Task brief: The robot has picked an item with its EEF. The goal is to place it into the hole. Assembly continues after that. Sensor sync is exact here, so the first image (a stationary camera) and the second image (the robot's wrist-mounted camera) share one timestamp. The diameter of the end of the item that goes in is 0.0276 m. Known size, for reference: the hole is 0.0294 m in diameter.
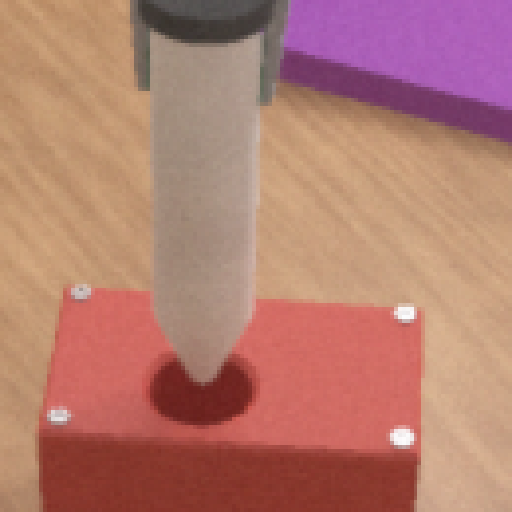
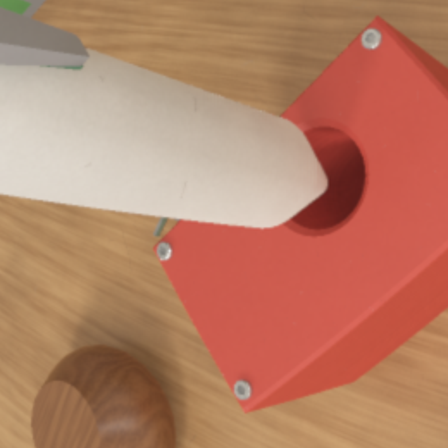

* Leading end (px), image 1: (202, 374)
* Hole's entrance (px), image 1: (201, 385)
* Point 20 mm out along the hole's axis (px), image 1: (201, 331)
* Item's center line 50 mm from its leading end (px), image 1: (203, 234)
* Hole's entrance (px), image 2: (315, 176)
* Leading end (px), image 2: (316, 183)
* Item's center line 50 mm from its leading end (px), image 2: (197, 156)
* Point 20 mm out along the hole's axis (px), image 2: (275, 167)
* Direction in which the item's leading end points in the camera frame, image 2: [0.52, 0.22, 0.83]
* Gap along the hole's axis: 2 mm
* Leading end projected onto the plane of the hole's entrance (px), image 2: (319, 183)
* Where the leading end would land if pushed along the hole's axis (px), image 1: (202, 379)
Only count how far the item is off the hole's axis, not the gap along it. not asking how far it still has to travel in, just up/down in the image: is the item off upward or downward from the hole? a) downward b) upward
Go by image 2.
a
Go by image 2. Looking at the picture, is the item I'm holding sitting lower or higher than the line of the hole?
lower
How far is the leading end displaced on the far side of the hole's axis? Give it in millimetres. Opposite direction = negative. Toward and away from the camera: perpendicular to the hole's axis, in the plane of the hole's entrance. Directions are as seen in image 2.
-2
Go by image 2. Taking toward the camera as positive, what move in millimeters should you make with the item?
-2 mm
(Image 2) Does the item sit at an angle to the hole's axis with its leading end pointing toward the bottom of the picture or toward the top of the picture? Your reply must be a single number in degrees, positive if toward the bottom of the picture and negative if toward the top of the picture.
0
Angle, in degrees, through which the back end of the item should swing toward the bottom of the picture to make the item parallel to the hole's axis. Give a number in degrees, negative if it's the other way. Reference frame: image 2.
0
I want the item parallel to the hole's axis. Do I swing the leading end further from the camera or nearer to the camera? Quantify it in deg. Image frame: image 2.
0 degrees
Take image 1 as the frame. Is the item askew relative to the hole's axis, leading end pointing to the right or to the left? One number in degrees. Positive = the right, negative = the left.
0
